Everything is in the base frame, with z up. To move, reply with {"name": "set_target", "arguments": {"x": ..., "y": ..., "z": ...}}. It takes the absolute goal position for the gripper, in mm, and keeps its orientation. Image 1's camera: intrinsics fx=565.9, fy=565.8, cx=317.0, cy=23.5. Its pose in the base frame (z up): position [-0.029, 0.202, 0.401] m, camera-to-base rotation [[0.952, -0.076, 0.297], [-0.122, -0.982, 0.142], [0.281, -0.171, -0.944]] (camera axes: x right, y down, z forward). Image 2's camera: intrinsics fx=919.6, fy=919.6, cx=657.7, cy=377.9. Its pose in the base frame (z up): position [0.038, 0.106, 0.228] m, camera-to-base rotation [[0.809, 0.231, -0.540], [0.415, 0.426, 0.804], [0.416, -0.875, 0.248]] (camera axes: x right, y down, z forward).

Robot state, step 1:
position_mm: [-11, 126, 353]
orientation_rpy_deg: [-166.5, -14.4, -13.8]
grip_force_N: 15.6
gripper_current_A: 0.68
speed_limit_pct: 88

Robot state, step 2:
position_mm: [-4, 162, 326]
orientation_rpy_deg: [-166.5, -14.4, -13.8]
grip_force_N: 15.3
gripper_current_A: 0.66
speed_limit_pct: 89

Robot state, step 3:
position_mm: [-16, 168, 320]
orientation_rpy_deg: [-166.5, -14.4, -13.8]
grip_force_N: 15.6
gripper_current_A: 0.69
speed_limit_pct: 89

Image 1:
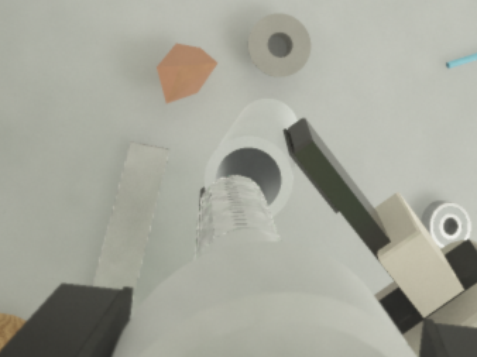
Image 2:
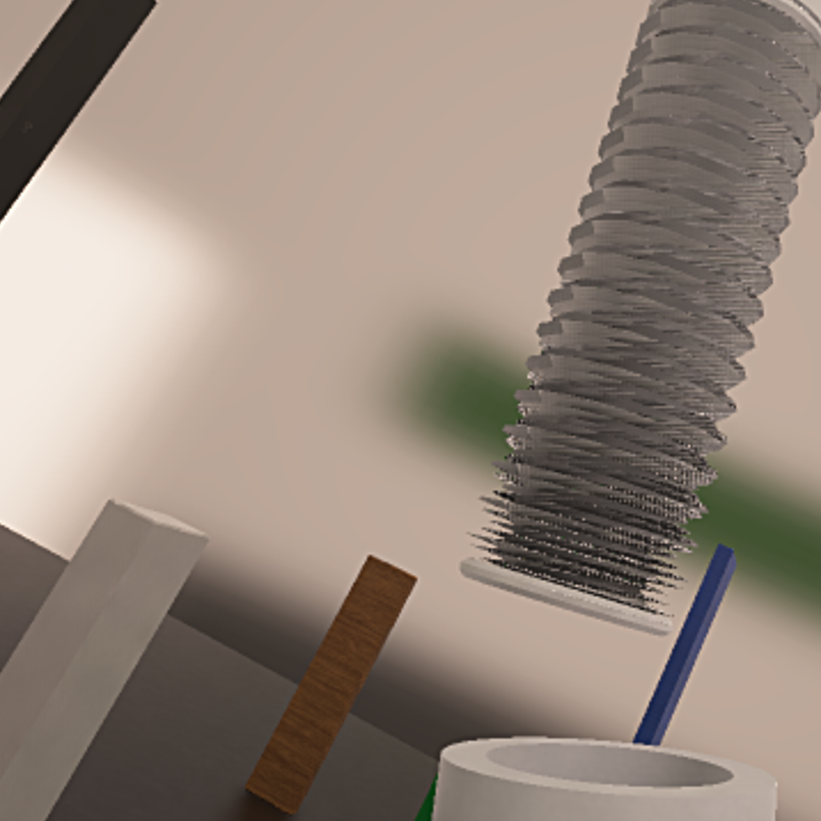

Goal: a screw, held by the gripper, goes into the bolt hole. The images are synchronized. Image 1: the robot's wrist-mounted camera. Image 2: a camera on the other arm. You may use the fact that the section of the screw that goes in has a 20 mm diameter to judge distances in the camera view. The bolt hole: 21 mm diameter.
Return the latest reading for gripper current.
0.69 A
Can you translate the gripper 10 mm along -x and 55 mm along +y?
{"name": "set_target", "arguments": {"x": -26, "y": 223, "z": 320}}
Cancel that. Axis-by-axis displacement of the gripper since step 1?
[-5, 42, -33]
